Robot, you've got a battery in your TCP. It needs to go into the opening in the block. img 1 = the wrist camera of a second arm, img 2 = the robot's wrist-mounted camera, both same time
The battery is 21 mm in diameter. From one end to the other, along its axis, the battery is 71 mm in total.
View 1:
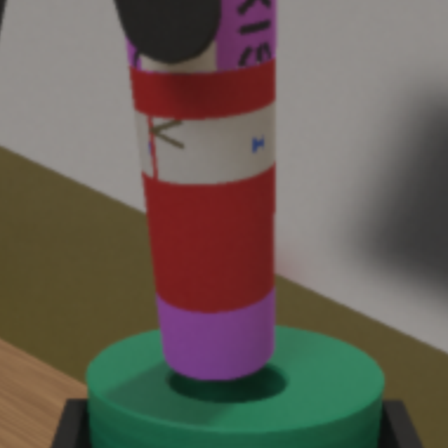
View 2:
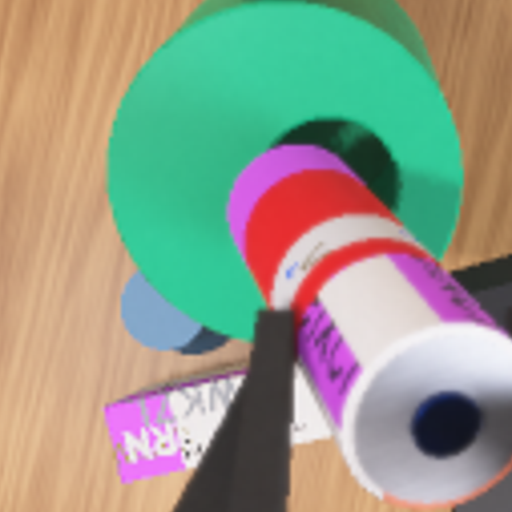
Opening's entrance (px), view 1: (227, 378)
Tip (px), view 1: (218, 348)
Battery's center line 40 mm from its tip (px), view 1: (206, 127)
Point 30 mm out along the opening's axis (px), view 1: (230, 208)
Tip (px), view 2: (294, 209)
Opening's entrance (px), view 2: (330, 186)
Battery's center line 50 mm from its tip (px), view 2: (386, 340)
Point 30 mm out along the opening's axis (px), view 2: (326, 250)
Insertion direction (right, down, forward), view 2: [0.00, -0.39, 0.92]
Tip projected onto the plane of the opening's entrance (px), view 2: (295, 202)
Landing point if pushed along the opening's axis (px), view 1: (218, 366)
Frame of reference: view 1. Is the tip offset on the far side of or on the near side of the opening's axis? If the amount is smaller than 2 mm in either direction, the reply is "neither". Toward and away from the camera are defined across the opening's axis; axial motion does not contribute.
Far side
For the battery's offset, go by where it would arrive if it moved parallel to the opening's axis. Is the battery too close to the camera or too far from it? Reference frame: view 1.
Too far
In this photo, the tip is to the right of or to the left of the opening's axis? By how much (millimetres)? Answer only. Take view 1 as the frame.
Left, 1.7 mm
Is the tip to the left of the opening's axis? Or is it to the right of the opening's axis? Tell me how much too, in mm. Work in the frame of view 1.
Left, 1.7 mm
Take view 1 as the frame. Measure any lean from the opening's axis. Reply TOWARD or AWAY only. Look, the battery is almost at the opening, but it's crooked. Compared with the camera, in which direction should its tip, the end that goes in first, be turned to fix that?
TOWARD
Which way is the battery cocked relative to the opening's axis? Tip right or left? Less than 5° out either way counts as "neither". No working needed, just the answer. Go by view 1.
neither
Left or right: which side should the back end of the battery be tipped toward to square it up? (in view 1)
Right
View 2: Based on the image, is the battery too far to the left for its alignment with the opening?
Yes
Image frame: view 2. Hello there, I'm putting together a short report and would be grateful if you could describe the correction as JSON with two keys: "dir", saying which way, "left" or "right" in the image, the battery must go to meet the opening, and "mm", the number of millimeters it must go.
{"dir": "right", "mm": 5.2}
